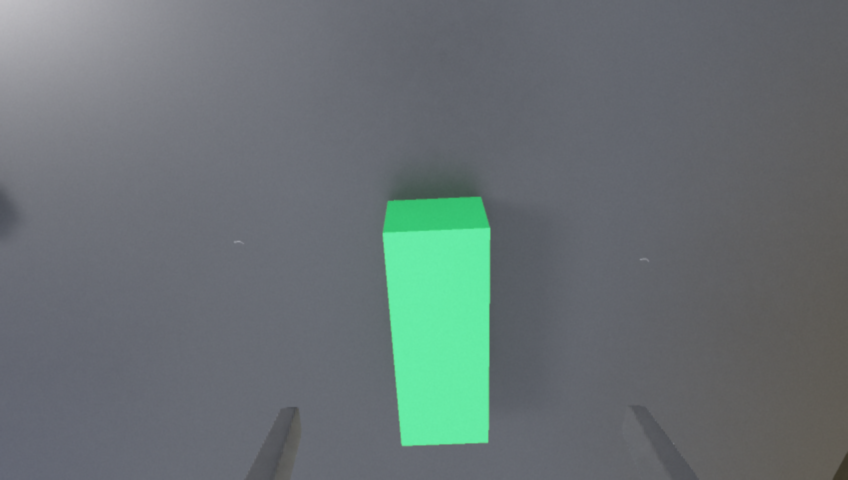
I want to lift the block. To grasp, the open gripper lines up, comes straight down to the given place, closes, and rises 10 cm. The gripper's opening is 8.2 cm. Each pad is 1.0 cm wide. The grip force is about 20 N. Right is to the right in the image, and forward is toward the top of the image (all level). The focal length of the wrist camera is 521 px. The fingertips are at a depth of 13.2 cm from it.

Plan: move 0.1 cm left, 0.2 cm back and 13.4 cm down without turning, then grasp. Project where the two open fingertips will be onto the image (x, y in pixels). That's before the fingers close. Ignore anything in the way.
(357, 217) and (525, 216)

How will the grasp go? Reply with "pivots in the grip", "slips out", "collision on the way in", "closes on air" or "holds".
holds

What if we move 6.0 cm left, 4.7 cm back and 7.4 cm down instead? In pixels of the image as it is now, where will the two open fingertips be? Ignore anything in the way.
(206, 373) and (402, 372)

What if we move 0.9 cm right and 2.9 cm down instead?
(350, 347) and (620, 346)

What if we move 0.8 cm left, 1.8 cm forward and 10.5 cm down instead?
(328, 202) and (523, 201)

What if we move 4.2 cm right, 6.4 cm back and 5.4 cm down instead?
(450, 440) and (656, 439)
